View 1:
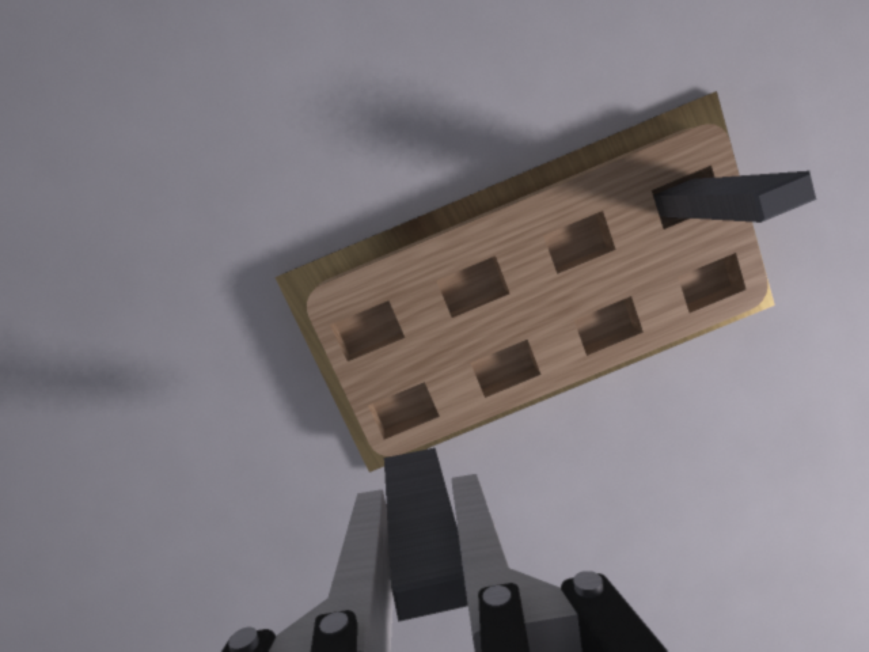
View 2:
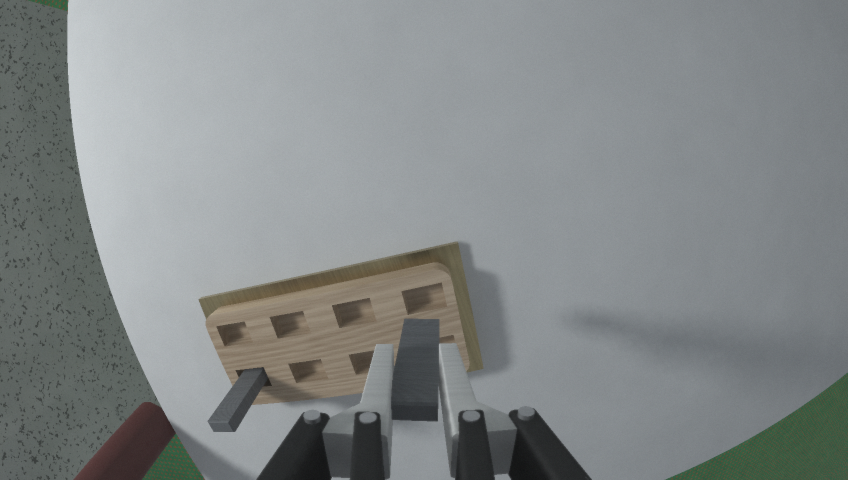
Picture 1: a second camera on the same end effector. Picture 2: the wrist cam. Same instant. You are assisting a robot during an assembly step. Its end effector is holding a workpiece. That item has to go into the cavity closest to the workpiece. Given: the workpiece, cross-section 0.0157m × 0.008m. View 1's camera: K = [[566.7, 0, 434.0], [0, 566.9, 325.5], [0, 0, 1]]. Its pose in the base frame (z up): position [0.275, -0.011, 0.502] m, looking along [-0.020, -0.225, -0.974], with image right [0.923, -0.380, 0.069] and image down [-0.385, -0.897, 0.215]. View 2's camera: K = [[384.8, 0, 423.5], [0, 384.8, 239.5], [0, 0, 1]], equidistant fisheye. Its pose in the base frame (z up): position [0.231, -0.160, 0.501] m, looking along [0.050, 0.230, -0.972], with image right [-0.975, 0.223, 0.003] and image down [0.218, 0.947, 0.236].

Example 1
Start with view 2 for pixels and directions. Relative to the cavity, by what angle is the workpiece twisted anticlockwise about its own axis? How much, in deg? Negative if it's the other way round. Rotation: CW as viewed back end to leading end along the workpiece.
-13
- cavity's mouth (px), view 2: (424, 299)
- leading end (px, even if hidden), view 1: (411, 463)
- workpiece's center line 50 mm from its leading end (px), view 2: (415, 391)
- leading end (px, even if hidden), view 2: (422, 325)
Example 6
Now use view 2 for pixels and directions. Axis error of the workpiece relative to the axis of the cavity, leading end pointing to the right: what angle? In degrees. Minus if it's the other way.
3
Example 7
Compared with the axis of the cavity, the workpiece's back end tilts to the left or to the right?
left
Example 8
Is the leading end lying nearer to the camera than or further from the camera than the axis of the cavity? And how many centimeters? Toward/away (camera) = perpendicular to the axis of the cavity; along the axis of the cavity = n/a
nearer, 0.25 cm
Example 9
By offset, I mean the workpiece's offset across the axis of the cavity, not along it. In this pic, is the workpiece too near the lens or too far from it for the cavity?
Too near
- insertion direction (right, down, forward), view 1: [-0.07, -0.22, 0.97]
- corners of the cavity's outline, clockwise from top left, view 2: (401, 291), (441, 282), (447, 306), (407, 315)
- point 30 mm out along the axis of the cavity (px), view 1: (405, 445)
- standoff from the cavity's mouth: 3.81 cm
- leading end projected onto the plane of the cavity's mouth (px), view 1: (408, 416)
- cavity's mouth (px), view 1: (404, 411)
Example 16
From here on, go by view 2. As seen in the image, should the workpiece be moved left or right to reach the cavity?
Right
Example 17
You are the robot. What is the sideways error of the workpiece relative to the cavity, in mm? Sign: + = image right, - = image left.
-1.3 mm
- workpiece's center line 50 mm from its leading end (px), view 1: (428, 563)
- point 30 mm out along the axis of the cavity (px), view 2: (424, 323)
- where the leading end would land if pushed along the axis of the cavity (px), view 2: (422, 294)
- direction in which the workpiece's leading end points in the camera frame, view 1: [-0.11, -0.20, 0.97]
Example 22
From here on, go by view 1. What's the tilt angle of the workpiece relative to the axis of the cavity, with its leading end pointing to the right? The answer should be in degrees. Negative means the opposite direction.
-2
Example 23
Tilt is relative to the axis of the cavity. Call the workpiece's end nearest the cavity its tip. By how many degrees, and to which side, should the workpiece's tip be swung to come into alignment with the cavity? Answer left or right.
2 degrees, right
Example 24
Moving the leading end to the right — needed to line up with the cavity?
no
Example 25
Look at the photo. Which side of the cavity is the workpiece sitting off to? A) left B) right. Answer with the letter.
B
